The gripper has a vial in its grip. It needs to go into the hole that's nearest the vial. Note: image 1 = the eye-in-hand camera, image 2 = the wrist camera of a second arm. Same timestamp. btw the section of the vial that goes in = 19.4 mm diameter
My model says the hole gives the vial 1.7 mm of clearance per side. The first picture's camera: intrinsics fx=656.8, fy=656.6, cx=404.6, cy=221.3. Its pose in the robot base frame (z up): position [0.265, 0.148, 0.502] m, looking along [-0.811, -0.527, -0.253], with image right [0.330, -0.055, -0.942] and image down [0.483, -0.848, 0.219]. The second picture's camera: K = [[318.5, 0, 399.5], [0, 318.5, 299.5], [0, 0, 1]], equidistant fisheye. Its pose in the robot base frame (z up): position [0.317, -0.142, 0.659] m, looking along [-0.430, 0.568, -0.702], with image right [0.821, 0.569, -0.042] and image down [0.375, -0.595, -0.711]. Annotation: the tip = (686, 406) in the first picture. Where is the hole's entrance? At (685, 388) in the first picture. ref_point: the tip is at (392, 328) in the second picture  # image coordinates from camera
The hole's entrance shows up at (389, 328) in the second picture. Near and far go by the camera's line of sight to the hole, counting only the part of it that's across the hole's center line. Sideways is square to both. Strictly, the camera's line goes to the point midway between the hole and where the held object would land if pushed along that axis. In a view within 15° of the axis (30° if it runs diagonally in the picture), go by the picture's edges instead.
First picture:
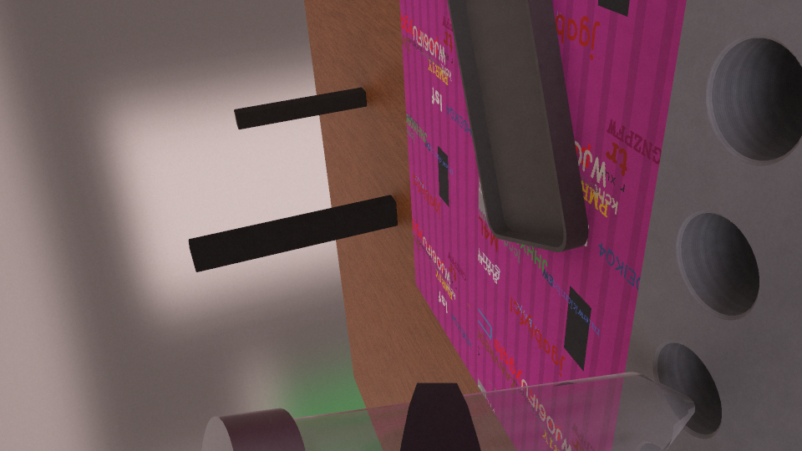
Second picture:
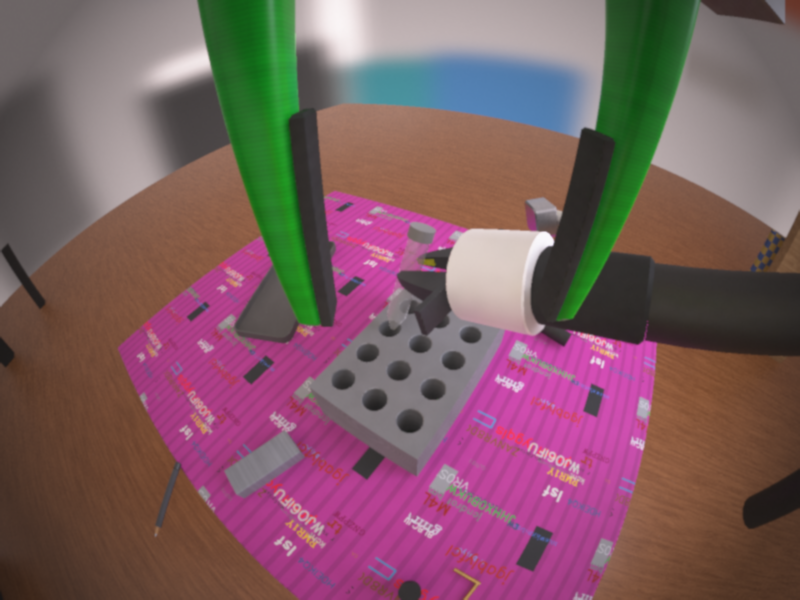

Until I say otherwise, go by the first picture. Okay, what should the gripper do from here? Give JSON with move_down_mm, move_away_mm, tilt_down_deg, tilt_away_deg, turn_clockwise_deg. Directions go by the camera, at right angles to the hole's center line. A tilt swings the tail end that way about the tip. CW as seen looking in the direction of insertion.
{"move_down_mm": -3.8, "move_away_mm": 1.9, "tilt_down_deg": 5, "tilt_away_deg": 20, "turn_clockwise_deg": 0}
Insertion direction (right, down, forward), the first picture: [0.94, -0.22, 0.25]
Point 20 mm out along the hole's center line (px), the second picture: (388, 315)
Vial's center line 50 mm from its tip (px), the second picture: (404, 287)
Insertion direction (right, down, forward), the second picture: [0.04, 0.71, 0.70]
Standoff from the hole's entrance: 0.0029 m
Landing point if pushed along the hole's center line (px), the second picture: (392, 330)
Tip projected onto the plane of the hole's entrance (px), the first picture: (696, 402)

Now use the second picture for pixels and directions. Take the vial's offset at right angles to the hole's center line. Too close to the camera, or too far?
Too close.
